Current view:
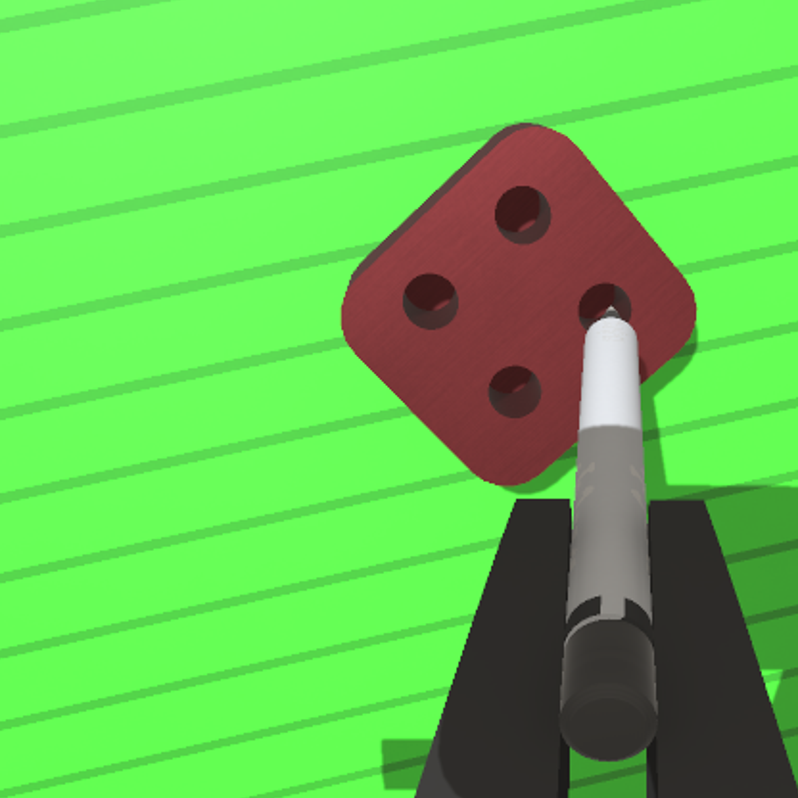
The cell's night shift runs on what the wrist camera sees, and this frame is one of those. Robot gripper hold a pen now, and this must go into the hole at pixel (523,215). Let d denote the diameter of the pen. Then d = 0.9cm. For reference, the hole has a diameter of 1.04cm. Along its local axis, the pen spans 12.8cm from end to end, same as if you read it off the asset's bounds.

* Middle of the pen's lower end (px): (611, 308)
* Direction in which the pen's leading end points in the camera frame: [0.01, -0.50, 0.86]
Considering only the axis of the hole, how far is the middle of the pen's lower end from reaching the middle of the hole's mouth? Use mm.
Hard to tell from nearly end-on: roughly 1 to 24 mm. A look from the side would settle it.
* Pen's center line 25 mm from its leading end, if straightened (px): (634, 335)
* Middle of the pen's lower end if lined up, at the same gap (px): (526, 219)
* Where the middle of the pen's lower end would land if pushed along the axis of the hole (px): (605, 301)
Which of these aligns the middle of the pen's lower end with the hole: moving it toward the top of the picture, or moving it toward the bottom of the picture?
Up
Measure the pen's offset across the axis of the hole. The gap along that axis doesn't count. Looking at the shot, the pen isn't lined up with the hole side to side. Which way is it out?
Right
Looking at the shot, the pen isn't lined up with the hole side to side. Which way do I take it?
Left
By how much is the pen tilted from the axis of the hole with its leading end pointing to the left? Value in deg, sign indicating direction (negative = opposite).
-8.8
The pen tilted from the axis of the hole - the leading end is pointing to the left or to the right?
Right
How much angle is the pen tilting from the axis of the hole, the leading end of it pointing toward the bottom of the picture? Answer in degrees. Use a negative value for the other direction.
-7.0
